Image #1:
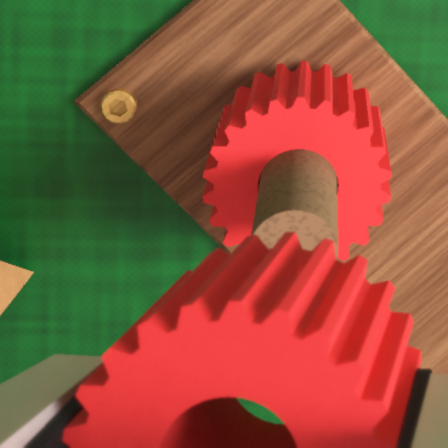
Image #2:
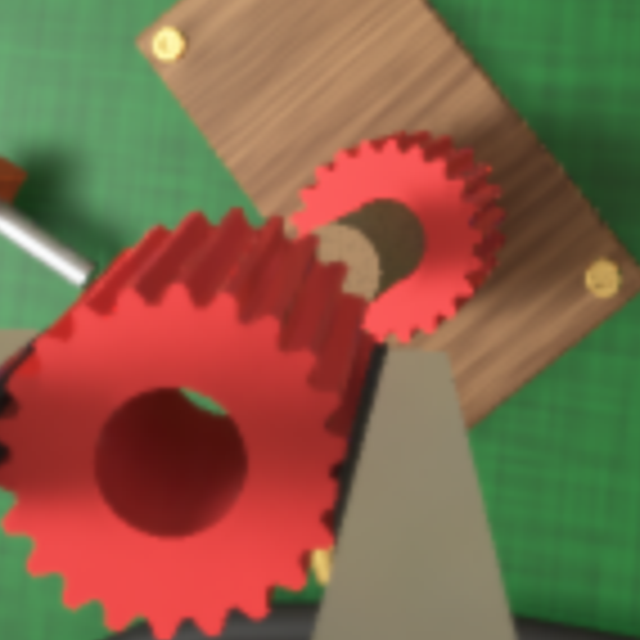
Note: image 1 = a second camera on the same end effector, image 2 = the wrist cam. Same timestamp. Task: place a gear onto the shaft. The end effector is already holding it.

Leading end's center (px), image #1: (284, 367)
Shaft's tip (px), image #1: (293, 251)
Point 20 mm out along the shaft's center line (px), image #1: (288, 320)
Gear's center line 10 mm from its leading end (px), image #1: (263, 405)
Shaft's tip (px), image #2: (334, 271)
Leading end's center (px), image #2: (230, 352)
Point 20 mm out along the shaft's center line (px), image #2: (281, 304)
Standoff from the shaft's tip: 34.4 mm
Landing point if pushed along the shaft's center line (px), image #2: (333, 286)
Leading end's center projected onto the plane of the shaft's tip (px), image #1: (294, 239)

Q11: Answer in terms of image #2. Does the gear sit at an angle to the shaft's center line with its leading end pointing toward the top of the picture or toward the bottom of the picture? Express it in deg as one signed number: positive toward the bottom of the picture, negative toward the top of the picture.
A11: -8

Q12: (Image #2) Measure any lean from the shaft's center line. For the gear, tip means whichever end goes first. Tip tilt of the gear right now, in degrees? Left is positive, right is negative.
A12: +10°

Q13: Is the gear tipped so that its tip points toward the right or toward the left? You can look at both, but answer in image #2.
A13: Its tip points toward the left.

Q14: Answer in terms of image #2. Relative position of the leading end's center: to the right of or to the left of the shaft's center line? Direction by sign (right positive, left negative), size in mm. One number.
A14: -0.1

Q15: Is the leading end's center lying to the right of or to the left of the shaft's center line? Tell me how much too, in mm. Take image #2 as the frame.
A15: 0.1 mm left

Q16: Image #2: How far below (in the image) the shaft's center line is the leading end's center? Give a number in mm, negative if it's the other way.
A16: 1.9

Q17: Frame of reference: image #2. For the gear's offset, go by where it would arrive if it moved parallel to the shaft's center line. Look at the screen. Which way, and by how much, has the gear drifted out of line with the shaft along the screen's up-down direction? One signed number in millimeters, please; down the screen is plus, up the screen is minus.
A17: +1.9 mm

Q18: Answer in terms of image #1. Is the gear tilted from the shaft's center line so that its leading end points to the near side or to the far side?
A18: Far side
